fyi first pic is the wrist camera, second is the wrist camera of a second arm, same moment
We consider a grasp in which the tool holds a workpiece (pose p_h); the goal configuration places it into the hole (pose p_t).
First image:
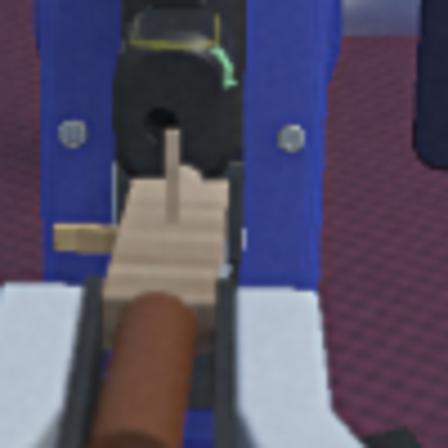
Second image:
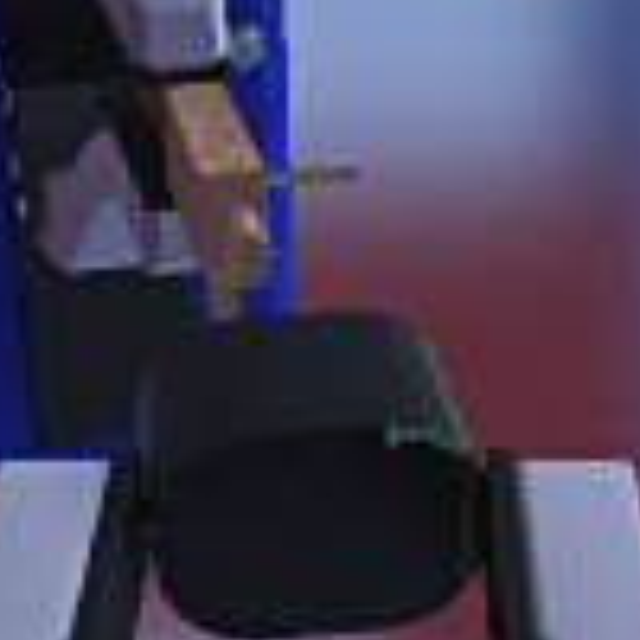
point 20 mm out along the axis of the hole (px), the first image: (153, 184)
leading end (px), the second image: (246, 255)
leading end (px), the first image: (184, 181)
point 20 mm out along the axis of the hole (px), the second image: (247, 285)
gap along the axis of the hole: 18.6 mm
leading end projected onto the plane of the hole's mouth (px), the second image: (276, 377)
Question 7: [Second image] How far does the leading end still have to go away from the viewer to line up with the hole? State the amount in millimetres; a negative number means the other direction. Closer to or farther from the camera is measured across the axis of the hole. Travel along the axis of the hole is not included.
3.0
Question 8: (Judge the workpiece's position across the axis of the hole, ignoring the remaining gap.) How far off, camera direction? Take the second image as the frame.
3.0 mm too close to the camera.
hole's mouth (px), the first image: (161, 124)
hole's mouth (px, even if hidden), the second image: (278, 419)
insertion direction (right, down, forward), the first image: [0.00, -0.40, 0.91]
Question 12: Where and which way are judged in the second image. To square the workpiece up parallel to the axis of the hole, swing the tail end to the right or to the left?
right
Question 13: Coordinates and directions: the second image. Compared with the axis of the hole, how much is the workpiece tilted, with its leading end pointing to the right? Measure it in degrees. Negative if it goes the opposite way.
4
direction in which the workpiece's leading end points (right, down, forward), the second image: [0.22, 0.45, -0.86]
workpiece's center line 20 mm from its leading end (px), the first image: (167, 271)
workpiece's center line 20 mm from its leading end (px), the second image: (208, 164)
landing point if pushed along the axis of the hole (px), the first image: (188, 125)
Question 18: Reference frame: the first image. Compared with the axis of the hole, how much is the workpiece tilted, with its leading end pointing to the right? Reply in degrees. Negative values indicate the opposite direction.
2
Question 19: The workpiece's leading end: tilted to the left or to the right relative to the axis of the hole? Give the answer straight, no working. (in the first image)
right
